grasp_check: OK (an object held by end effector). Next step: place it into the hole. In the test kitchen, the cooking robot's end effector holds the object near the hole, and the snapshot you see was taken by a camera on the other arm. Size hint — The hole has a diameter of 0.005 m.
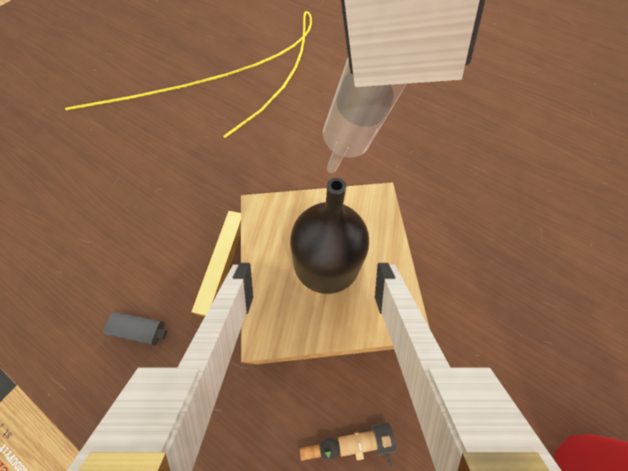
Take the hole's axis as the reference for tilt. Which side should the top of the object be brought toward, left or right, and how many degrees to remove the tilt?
Left, 12°

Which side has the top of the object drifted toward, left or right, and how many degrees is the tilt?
Right, 12°

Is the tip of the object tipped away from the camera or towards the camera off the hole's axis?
away

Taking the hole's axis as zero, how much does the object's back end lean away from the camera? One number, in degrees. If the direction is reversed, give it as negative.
-4

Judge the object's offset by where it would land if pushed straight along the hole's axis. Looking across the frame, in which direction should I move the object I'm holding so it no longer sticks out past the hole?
To the right.

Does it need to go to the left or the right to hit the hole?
right

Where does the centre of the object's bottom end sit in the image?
(331, 168)

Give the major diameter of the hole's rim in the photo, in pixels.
12

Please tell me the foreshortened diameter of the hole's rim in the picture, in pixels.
10

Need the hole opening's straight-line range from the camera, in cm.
12.8 cm

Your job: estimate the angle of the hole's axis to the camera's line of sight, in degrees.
34

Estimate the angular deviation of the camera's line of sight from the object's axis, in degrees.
35

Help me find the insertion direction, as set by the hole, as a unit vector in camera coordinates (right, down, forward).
[0.00, 0.41, 0.91]

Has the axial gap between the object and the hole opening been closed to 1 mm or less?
no

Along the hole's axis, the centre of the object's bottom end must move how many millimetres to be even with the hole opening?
10 mm

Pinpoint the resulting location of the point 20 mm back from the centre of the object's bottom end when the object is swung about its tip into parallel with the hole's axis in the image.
(334, 131)

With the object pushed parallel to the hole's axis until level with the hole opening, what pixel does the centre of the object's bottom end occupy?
(329, 184)

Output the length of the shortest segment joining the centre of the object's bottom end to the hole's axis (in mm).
3
